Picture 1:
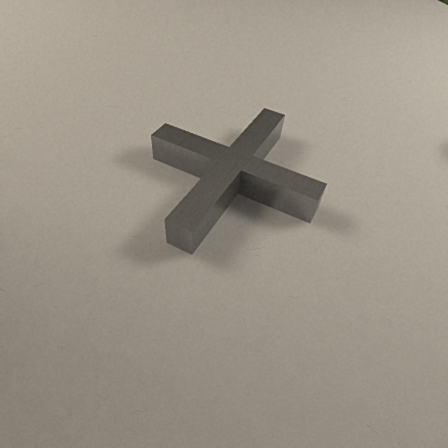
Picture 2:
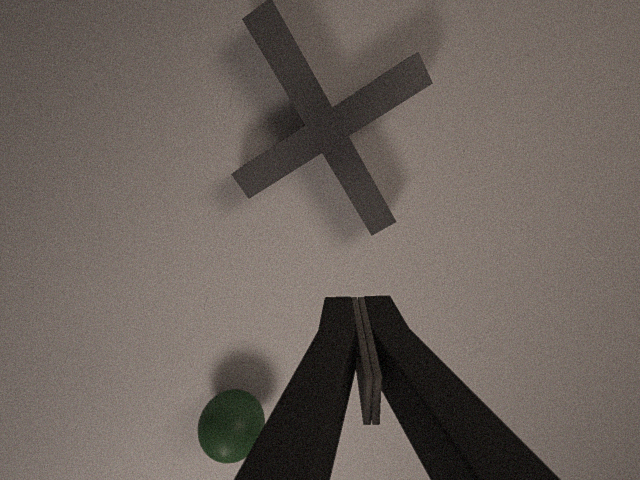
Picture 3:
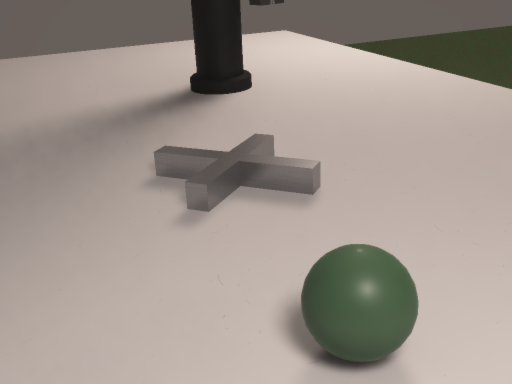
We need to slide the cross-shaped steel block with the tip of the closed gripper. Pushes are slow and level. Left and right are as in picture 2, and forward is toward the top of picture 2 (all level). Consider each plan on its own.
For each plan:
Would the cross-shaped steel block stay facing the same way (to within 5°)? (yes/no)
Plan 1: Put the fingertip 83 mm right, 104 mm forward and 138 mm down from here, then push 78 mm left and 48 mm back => yes
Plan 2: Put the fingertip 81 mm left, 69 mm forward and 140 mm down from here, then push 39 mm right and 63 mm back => no
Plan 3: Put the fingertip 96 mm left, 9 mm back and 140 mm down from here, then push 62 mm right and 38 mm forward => yes
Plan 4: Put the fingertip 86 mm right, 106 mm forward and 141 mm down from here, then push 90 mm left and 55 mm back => yes
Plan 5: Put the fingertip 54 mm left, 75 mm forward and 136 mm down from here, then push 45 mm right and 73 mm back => no
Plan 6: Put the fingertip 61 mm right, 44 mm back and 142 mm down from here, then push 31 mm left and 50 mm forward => yes
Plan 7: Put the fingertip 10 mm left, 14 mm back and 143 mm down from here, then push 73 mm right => no
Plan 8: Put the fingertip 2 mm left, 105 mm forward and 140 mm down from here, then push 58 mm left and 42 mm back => no
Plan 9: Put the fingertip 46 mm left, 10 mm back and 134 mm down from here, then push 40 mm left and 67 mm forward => no
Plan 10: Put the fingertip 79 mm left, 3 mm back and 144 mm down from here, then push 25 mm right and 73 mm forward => no
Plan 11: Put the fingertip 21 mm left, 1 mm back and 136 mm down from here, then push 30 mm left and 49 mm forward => no
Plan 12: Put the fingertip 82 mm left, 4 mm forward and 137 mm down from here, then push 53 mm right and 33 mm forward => yes
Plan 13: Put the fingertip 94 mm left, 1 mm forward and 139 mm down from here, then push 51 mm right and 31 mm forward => yes
